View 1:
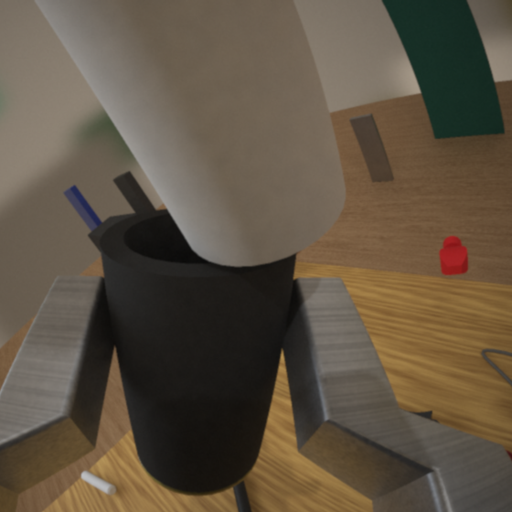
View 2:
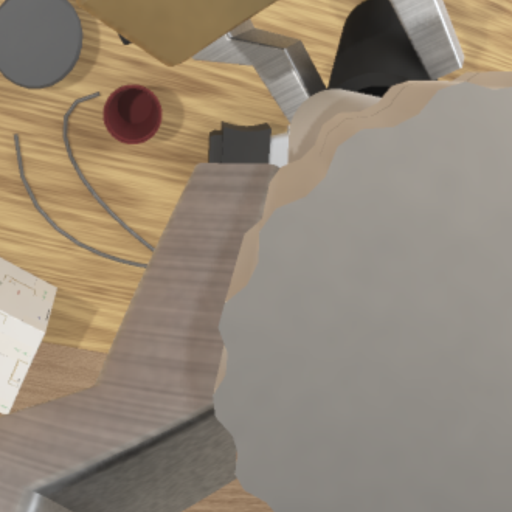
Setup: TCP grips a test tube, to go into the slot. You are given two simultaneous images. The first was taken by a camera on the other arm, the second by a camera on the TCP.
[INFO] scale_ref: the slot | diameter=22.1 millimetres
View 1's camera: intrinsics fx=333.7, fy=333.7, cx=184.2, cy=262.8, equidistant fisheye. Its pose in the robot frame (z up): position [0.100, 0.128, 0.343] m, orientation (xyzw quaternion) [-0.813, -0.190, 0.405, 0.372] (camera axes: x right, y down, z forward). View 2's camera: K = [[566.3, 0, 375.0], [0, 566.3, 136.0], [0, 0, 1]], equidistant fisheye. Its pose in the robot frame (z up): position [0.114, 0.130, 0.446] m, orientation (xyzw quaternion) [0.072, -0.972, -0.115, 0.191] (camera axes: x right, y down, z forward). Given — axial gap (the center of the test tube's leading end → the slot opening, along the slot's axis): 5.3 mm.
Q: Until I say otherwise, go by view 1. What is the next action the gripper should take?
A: Swing the test tube's back end 22° right and 22° farther from the camera, pivoting on its tip. Move the test tube 8.8 mm left and 4.9 mm farther from the camera. Then guide it straight in.
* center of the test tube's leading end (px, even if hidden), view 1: [264, 207]
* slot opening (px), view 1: [198, 232]
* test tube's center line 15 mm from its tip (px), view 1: [219, 100]
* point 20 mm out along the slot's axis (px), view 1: [196, 92]
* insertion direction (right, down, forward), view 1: [0.02, 0.91, 0.42]
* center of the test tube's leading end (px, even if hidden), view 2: [335, 135]
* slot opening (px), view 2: [380, 126]
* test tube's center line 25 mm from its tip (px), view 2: [345, 148]
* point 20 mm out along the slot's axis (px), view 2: [375, 179]
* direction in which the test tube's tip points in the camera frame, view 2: [-0.15, -0.10, 0.98]
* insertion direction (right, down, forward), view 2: [0.05, -0.56, 0.83]
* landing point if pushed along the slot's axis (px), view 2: [337, 122]
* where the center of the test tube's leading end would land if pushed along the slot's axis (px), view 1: [261, 246]
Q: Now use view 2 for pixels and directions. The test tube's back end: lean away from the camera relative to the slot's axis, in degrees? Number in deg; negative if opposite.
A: -30
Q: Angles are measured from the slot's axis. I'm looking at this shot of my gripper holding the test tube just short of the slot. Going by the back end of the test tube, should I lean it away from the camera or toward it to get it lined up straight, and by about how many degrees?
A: Away from the camera, 30°
